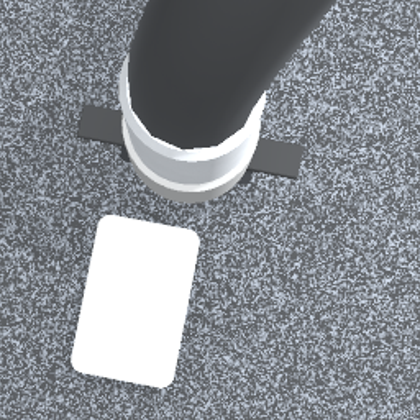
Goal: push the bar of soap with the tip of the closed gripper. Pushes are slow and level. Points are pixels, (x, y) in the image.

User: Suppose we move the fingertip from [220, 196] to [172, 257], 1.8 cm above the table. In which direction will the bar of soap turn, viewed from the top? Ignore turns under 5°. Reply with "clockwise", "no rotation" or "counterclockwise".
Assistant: no rotation
